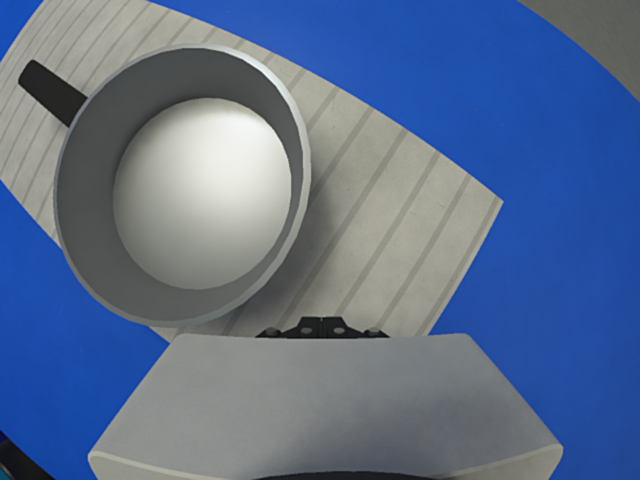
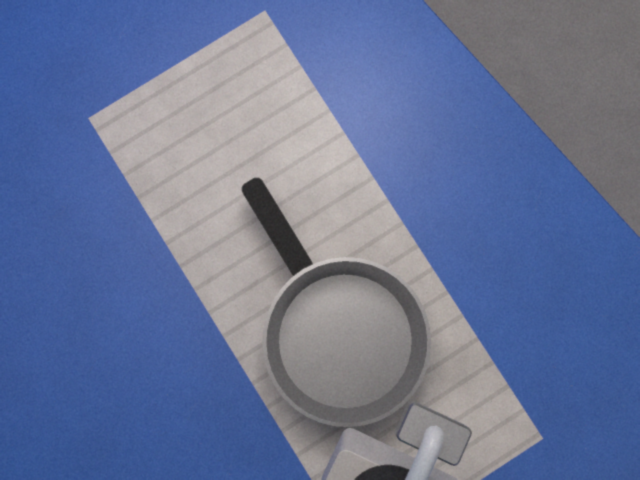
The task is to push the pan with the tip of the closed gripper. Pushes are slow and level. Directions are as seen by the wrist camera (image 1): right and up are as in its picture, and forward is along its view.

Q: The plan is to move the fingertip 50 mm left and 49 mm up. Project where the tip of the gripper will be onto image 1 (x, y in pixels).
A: (220, 239)

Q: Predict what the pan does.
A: It slides along with almost no turn.

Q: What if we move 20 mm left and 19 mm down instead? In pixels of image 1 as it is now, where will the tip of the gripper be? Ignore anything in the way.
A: (282, 371)

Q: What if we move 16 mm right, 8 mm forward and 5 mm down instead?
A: (351, 342)
